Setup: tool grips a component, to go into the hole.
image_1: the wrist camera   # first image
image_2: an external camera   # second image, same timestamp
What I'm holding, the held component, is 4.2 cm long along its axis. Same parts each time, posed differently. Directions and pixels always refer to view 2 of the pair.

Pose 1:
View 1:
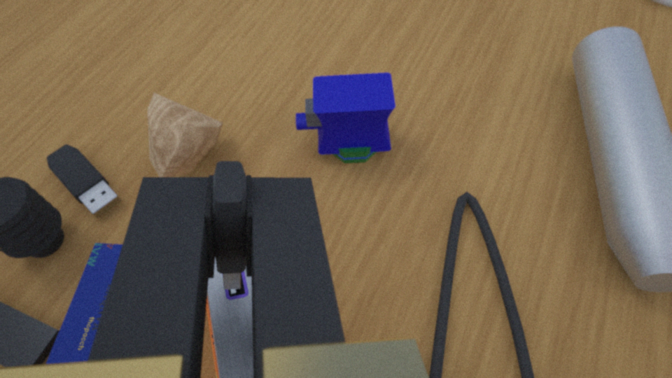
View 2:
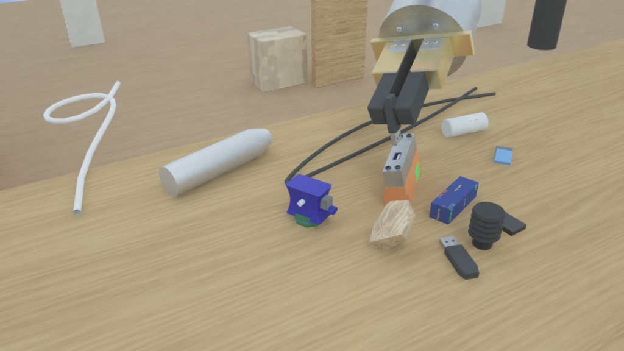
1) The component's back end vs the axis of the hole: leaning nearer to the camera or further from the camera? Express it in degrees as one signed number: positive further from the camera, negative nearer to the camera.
-0.4

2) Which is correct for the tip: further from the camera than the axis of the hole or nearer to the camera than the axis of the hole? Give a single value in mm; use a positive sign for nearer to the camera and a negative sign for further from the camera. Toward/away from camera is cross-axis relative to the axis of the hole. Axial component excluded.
-2.4

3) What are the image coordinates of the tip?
(396, 142)

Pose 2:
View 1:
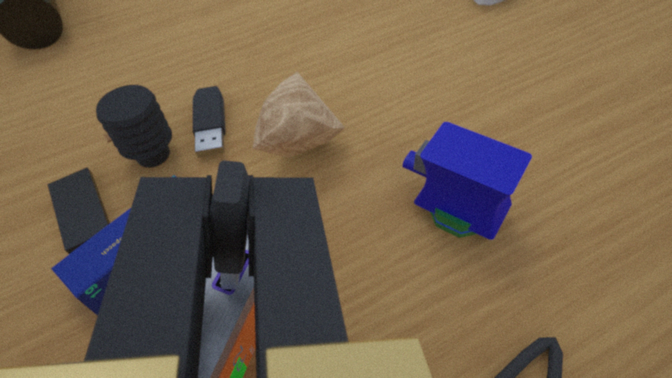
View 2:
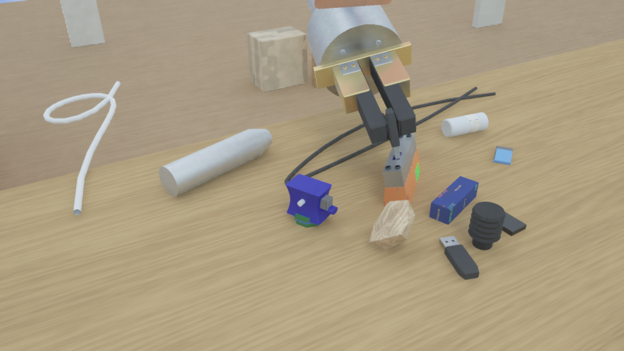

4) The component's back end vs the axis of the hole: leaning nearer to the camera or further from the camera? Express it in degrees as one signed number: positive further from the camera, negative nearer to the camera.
-2.7

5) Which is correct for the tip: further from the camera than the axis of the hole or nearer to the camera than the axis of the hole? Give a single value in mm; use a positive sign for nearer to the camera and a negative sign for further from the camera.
-0.1

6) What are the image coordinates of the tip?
(397, 155)
